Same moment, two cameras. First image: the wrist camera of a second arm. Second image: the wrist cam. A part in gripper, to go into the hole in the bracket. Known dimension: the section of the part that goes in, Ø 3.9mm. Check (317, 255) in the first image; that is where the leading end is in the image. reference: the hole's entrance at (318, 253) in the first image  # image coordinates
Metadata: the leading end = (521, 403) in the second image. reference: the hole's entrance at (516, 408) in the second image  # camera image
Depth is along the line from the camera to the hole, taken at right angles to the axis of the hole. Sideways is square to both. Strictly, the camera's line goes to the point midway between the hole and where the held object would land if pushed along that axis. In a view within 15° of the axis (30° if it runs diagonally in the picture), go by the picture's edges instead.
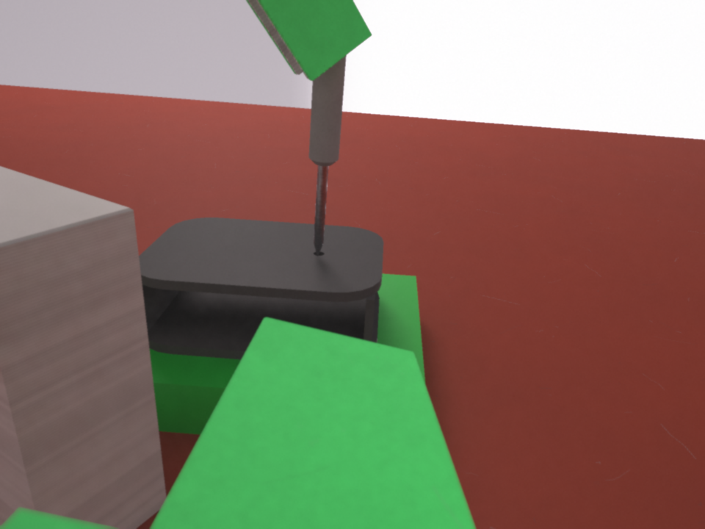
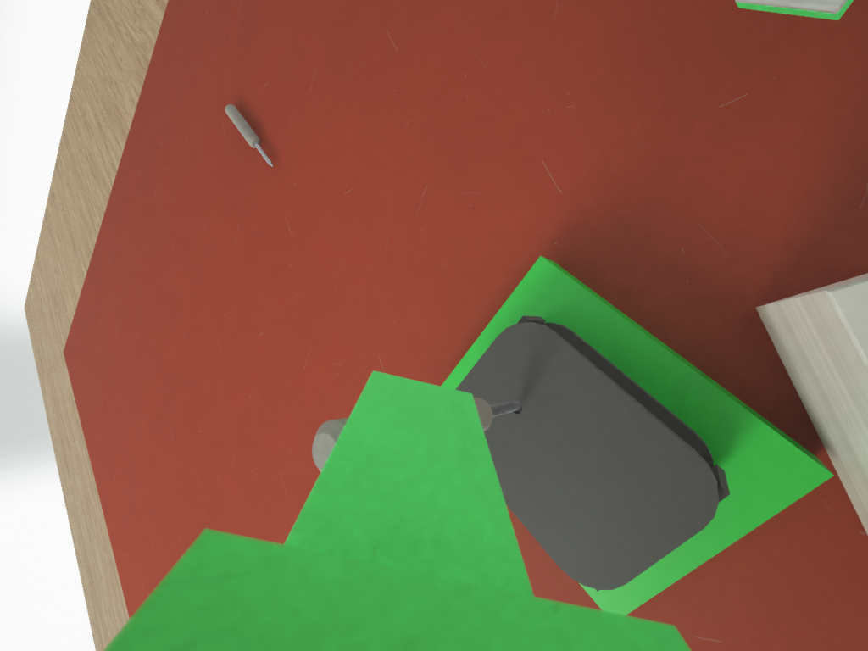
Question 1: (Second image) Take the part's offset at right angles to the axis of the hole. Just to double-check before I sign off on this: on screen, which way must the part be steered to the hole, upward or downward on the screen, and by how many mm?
Downward, 1 mm
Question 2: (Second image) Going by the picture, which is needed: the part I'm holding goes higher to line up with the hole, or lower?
lower
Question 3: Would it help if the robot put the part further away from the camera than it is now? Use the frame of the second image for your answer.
Yes
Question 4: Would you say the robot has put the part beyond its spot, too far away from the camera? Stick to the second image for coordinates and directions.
No
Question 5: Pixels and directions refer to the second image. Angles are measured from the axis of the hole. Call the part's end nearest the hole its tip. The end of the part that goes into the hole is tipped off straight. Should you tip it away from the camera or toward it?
toward
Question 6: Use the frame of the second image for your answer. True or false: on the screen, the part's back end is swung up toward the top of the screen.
True
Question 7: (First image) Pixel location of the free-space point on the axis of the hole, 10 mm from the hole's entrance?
(319, 229)
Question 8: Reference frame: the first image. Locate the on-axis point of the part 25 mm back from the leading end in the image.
(321, 195)
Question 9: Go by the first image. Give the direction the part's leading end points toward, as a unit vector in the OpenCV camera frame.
[-0.08, 0.87, 0.48]
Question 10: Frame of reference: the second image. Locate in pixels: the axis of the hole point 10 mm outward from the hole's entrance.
(506, 413)
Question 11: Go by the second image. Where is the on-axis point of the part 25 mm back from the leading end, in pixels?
(495, 410)
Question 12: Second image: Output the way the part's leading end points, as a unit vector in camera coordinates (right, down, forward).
[0.54, 0.09, 0.84]
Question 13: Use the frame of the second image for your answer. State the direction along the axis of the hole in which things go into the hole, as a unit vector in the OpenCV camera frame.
[0.56, 0.00, 0.83]
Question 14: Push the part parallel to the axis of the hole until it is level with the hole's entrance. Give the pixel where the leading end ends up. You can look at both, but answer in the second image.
(521, 403)
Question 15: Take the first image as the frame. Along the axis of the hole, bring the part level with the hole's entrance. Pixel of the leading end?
(317, 256)
